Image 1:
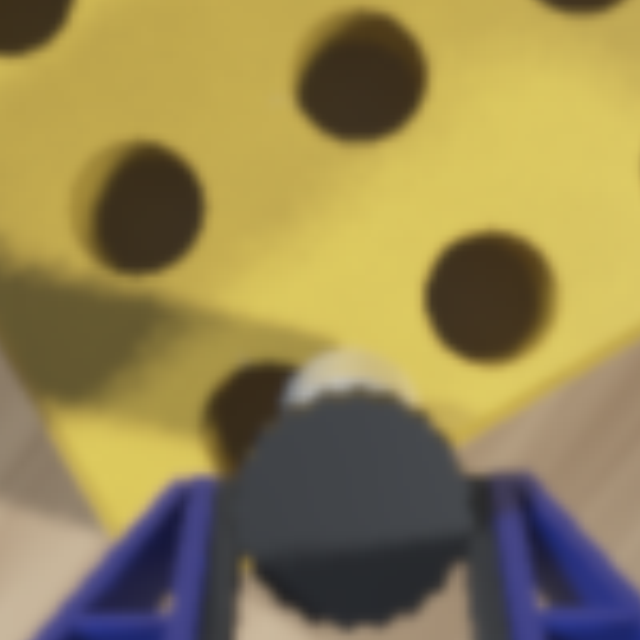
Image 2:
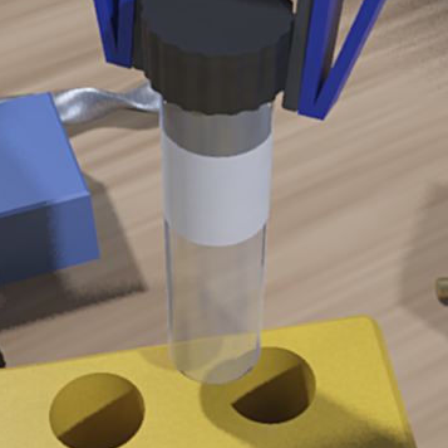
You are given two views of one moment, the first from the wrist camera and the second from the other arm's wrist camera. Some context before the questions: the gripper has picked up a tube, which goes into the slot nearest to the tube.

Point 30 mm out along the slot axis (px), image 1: (259, 443)
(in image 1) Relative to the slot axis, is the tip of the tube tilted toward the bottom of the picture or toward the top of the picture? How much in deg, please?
3.8° up
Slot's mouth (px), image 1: (269, 429)
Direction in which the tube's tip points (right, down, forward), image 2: [-0.10, 0.67, 0.74]
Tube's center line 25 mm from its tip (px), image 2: (215, 254)
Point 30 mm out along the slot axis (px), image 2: (273, 283)
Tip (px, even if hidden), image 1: (351, 417)
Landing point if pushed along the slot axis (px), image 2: (215, 376)
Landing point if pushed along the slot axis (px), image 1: (351, 414)
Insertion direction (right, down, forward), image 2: [-0.08, 0.62, 0.78]
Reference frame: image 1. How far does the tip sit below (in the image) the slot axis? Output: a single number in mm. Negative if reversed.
-1.8
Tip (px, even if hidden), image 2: (214, 350)
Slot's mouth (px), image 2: (270, 384)
